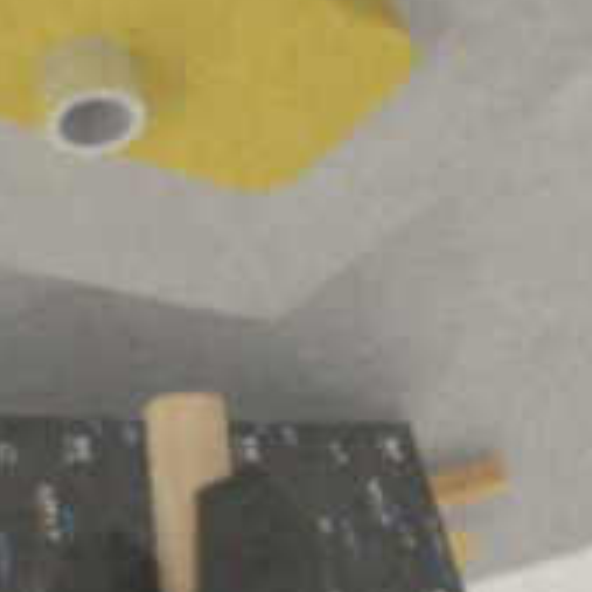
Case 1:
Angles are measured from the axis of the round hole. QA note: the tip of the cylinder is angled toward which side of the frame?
Right
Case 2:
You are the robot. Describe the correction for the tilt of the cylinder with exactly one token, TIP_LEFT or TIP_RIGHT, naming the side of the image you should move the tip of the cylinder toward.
TIP_LEFT
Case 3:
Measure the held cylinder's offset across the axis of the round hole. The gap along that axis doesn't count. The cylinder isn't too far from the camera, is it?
Yes, it is.
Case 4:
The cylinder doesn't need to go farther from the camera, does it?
No, it doesn't.
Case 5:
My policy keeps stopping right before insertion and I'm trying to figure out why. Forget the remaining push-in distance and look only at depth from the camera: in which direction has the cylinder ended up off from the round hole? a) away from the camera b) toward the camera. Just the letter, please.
a
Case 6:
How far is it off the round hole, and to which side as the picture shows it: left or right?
3 mm to the right
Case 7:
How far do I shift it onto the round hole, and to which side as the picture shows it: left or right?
3 mm to the left
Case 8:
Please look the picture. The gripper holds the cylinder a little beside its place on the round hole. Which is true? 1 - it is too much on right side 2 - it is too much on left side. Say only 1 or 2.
1
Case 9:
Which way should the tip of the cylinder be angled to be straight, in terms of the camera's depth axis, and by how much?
Away from the camera, 8°
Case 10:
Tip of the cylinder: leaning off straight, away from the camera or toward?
Toward
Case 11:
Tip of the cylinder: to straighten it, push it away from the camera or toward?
Away
